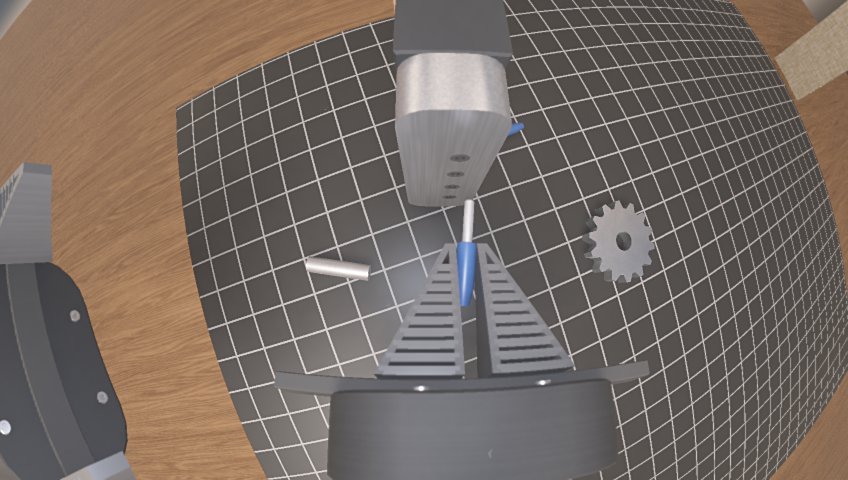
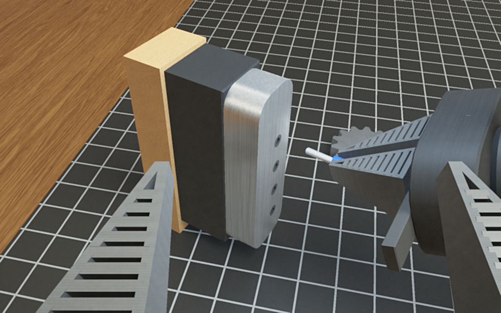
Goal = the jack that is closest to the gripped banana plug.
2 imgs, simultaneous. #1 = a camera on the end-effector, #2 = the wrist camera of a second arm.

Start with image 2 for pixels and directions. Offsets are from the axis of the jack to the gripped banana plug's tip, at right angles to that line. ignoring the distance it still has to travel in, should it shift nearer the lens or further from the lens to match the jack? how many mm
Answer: nearer the lens, 3.9 mm
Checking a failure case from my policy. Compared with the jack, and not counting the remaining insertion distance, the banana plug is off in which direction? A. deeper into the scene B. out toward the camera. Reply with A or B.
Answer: A
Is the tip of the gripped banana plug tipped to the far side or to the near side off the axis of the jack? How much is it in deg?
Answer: far side, 5 deg
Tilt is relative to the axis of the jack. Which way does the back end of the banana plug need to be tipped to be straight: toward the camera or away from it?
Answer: The back end needs to be tipped away from the camera.
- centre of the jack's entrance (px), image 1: [460, 158]
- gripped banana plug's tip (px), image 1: [469, 200]
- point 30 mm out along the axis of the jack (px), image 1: [462, 229]
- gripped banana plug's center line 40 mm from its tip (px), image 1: [463, 299]
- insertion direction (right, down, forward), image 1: [-0.01, -0.99, 0.14]
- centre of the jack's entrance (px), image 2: [277, 140]
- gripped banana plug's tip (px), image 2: [306, 150]
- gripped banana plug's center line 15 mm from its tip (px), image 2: [328, 159]
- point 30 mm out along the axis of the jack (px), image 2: [323, 158]
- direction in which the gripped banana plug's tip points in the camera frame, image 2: [-0.81, -0.37, 0.46]
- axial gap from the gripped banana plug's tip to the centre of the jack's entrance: 17.8 mm
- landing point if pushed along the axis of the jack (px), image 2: [280, 140]
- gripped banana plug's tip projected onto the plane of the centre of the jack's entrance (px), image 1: [467, 159]
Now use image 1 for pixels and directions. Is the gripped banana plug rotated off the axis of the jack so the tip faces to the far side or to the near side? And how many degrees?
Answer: far side, 3 deg
